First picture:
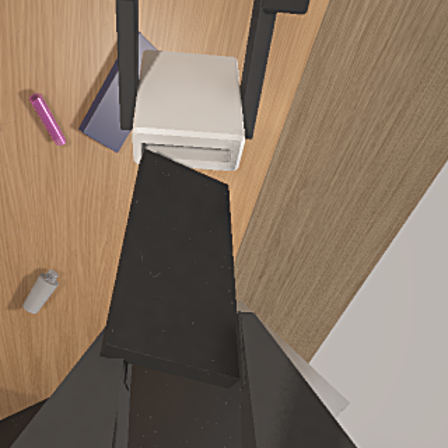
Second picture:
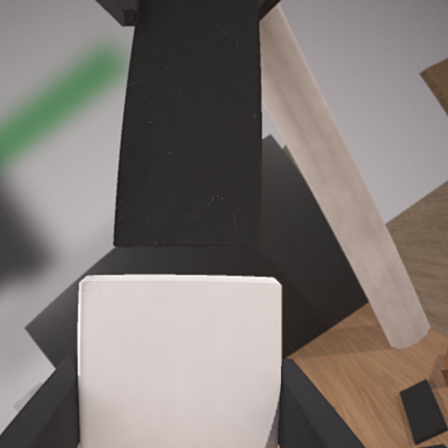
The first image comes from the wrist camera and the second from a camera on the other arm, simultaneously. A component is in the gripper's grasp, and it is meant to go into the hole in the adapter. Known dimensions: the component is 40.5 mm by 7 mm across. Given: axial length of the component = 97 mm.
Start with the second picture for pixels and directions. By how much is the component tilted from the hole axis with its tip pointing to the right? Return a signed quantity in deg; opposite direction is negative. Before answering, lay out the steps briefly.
Tip at (183, 246)
50 mm back along its center line: (191, 87)
If it were straight, that would be at (185, 101)
The difference has a component of 5.6 px to the right
At about 3.27 px/mm, that's 5.6 / 3.27 = 1.7 mm
Its tail end leans asin(1.7 / 50) = 2° that way, so its tip points to the left
Answer: -2
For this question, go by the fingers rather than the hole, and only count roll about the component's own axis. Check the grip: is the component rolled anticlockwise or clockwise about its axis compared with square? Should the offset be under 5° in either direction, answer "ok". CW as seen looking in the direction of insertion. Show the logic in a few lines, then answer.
Across its tip, its midline runs from (119, 247) to (257, 248)
Square in the fingers, that would run from (109, 244) to (255, 251)
So it's rolled about 25° clockwise
Answer: Clockwise
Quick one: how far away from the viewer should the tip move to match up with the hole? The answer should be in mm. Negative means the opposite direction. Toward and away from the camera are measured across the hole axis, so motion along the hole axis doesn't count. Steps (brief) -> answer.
The second picture: tip at (183, 246), hole at (182, 281)
The first picture: tip at (185, 173), hole at (186, 152)
Let g be the gap along the axis, d the offset away from the second picture's camera, and s the offset to the right in the second picture
s ≈ 0.1 mm
In the second picture it looks 9.6 mm out along the axis: 0.98 g - 0.17 d = 9.6
In the first picture it looks 8.4 mm out along the axis: 0.64 g + 0.77 d - 0.05 s = 8.4
Solving: g = 10.2 mm, d = 2.4 mm
Answer: -2.4
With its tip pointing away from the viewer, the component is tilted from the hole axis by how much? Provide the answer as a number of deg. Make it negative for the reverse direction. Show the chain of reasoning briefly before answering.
Tip at (183, 246)
50 mm back along its center line: (191, 87)
If it were straight, that would be at (185, 101)
The difference has a component of 16.2 px toward the viewer
At about 1.95 px/mm, that's 16.2 / 1.95 = 8.3 mm
Its tail end leans asin(8.3 / 50) = 10° that way, so its tip points away from the viewer
Answer: +10
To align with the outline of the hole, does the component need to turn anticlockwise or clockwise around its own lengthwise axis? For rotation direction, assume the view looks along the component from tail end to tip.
Anticlockwise
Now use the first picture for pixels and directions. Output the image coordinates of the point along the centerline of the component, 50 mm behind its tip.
(180, 251)
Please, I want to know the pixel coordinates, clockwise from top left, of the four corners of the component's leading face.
(145, 147), (228, 184), (221, 196), (139, 161)
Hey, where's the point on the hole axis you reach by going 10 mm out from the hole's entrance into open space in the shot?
(185, 168)
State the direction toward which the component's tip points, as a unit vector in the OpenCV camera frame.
[0.03, -0.77, 0.64]
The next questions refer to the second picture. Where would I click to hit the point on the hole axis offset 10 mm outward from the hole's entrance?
(183, 244)
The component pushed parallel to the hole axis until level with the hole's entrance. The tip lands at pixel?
(183, 283)
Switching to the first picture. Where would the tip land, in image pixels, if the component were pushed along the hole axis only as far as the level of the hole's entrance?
(185, 157)
